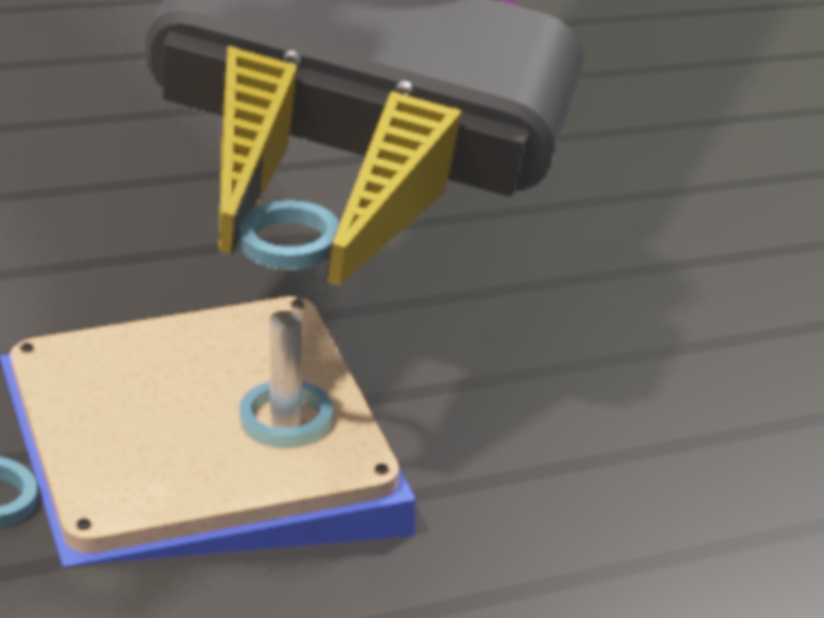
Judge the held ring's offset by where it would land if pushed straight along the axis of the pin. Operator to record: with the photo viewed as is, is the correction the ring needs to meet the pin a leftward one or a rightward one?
Leftward
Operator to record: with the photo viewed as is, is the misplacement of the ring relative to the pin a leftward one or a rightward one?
Rightward
